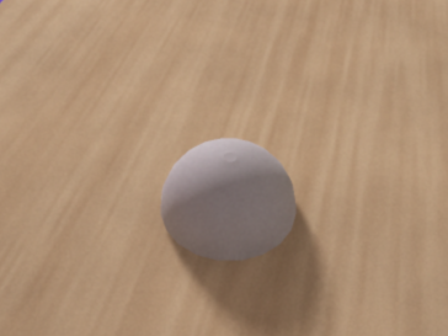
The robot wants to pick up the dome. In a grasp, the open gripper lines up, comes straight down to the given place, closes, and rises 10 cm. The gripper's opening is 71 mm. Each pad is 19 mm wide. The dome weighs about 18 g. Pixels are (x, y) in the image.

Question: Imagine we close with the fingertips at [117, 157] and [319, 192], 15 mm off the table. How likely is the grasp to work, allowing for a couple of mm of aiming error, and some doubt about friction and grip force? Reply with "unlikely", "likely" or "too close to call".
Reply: too close to call
